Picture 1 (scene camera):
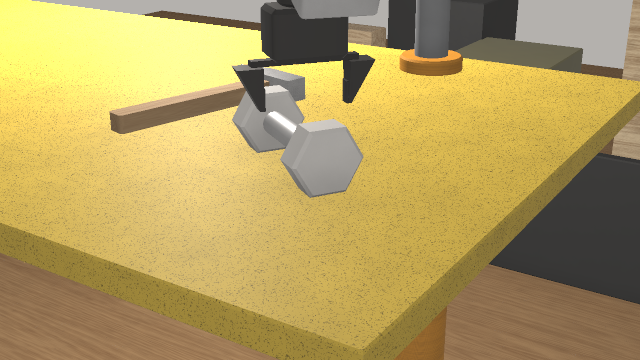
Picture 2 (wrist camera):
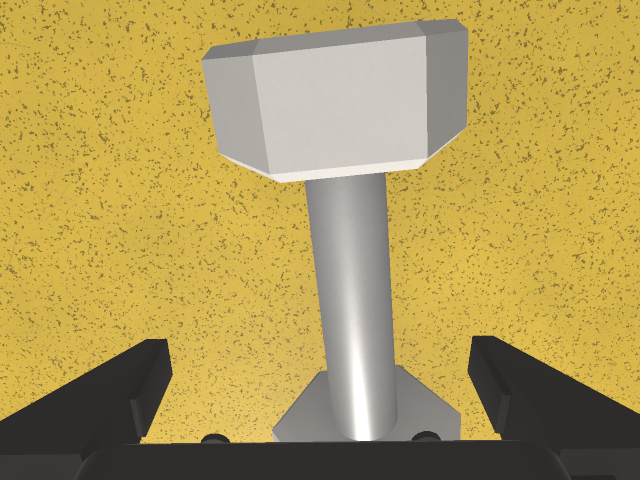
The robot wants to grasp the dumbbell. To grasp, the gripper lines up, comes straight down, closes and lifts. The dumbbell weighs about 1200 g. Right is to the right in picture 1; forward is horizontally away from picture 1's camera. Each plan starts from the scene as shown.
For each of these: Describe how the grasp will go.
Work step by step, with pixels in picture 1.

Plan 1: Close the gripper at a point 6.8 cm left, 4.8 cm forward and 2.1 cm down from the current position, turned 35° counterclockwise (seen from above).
Open fingertips: (212, 122) and (264, 103)
Their height above the table: 4.0 cm
Way in: clear.
The fingers overlap it by 2.2 cm from their tips.
They meet a corner or a slope.
That's too steep for friction to hold.
Answer: It slips out as the fingers close.

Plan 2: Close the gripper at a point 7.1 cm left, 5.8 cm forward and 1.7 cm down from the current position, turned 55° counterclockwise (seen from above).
Open fingertips: (222, 117) and (250, 96)
Their height above the table: 4.3 cm
Way in: clear.
The fingers overlap it by 0.8 cm from their tips.
They meet a corner or a slope.
That's too steep for friction to hold.
Answer: It slips out of the fingers as they lift.

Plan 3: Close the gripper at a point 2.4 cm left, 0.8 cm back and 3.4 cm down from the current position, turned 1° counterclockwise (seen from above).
Open fingertips: (239, 147) and (319, 137)
Their height above the table: 2.7 cm
Way in: clear.
The fingers overlap it by 1.6 cm from their tips.
Width at the pads: 2.4 cm
Once gripped, the pads press on it head-on.
Weight: about 1200 g
Center of mass: (293, 137), 0.0 cm horizontally from the middle of where it's gripped
The pads can hold that.
Answer: It's held firmly, and lifts cleanly.
